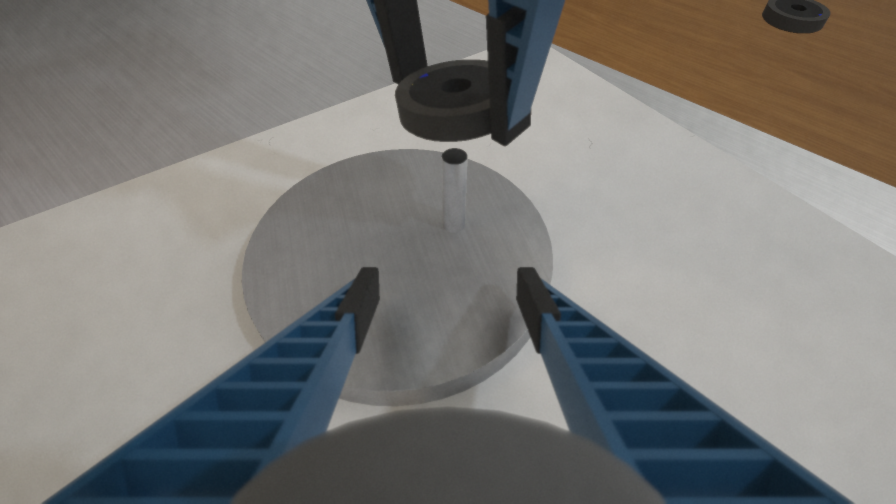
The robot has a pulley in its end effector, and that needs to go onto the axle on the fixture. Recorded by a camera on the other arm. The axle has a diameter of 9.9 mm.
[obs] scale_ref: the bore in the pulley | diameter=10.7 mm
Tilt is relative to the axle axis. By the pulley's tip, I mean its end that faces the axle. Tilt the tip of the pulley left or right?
Left
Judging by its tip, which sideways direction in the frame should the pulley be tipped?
Left
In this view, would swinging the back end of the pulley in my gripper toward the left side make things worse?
Yes
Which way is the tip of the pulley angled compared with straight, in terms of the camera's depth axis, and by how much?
Toward the camera, 7°
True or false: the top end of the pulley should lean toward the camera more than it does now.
True
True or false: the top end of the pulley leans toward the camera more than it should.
False
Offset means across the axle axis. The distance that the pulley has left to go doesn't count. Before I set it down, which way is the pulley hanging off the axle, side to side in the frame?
Right
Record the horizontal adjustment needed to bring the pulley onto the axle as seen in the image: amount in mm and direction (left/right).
1 mm left
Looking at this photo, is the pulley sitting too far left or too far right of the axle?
It's sitting too far right.
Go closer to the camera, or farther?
Closer.
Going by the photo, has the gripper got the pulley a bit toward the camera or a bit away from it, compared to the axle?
A bit away from the camera, 1 mm.
